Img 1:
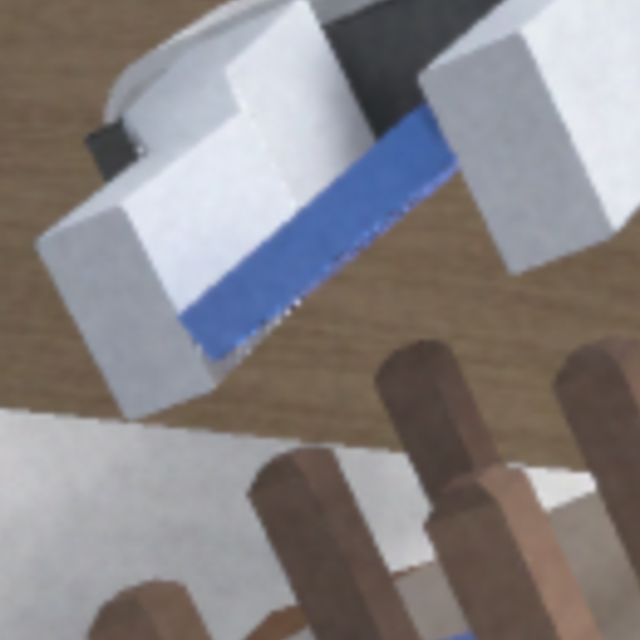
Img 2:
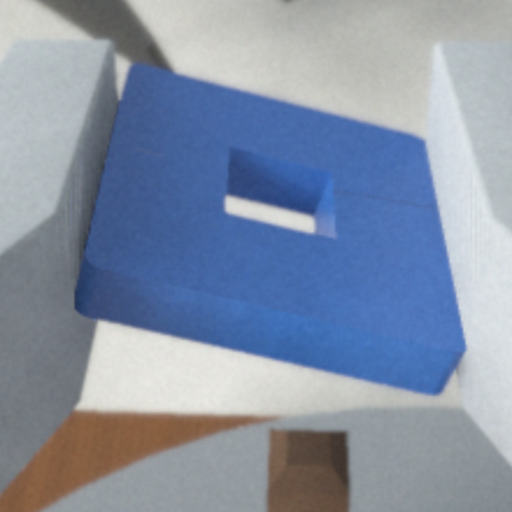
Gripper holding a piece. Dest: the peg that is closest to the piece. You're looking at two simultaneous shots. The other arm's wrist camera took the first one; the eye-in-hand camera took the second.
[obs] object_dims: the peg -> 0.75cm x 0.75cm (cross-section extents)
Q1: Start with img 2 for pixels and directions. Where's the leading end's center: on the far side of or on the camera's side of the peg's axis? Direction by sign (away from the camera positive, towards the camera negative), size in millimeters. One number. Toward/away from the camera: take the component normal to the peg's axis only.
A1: +2
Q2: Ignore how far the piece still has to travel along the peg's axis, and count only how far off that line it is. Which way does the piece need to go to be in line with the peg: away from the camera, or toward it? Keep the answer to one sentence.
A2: It needs to go toward the camera.
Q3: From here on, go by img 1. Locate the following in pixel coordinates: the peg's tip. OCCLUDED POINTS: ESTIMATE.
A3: (466, 479)
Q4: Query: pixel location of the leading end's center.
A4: (389, 222)
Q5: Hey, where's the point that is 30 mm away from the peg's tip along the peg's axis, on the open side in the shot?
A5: (320, 159)
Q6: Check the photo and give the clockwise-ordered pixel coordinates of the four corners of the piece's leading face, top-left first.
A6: (209, 368), (455, 161), (561, 83), (334, 273)
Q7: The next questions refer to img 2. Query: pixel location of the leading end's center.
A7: (263, 237)
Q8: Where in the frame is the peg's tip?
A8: (308, 448)
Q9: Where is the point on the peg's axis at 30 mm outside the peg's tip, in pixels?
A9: (318, 182)
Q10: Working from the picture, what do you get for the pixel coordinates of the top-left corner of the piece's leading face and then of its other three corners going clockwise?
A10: (117, 105), (408, 179), (445, 402), (68, 316)
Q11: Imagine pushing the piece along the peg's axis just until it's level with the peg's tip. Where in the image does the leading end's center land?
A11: (263, 432)
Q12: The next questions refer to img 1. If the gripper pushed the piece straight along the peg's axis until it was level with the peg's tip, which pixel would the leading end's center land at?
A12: (502, 471)
